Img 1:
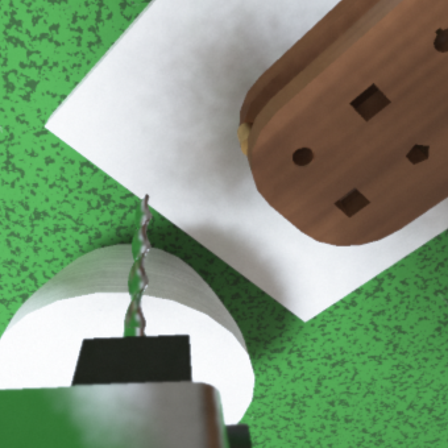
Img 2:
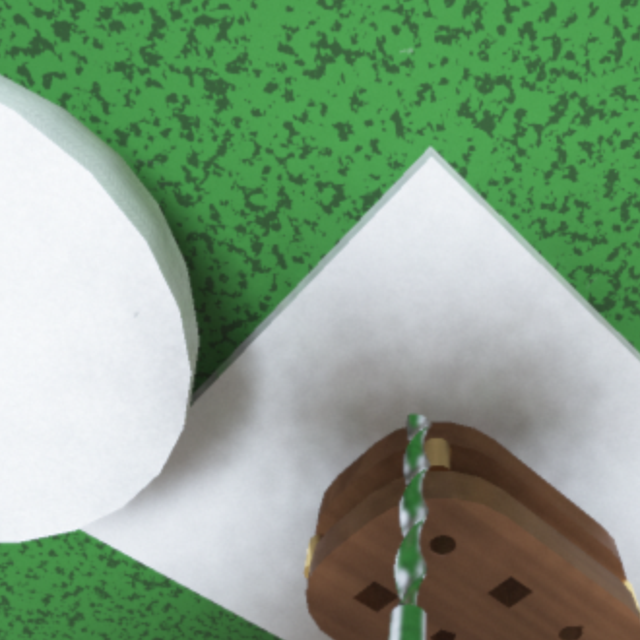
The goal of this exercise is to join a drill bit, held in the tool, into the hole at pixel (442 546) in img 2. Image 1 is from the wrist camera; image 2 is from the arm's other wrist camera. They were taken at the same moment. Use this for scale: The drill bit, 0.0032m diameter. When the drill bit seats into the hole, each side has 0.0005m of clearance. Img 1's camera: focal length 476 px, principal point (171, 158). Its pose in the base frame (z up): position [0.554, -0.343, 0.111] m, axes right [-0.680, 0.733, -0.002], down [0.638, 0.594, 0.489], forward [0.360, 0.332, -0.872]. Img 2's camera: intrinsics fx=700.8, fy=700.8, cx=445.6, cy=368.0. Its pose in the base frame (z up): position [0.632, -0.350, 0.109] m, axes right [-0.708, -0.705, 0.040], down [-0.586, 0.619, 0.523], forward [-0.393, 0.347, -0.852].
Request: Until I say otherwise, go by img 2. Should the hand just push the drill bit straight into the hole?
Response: No. Swing the drill bit's tail end 2° to the right, pivoting on its leading end. Move the drill bit 2.8 mm to the right and 32.1 mm further from the camera. Then slide it straight in.
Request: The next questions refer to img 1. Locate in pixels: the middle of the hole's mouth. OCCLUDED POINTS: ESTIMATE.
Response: (303, 157)
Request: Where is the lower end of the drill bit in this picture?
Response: (144, 200)
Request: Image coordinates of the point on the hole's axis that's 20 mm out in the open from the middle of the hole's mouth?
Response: (332, 216)
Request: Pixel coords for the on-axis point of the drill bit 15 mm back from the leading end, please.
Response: (140, 254)
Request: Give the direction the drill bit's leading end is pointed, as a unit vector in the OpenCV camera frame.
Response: [0.00, -0.52, 0.85]
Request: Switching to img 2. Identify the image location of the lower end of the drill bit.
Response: (419, 419)
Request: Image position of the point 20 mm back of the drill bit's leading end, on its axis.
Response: (413, 531)
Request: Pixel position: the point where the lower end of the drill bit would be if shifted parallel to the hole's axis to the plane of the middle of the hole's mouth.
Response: (418, 382)
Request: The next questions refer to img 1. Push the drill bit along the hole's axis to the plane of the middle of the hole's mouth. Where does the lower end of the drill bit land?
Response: (146, 176)
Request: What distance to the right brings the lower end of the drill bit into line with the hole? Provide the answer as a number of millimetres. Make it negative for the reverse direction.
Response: 32.1
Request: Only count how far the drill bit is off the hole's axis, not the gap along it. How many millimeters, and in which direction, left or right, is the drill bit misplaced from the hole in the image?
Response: 32.1 mm, left
